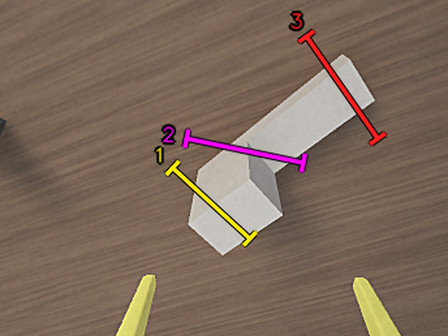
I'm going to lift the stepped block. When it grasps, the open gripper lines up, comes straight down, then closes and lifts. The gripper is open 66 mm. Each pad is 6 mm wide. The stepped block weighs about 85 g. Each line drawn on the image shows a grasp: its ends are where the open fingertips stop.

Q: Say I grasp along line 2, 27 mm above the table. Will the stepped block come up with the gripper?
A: No.
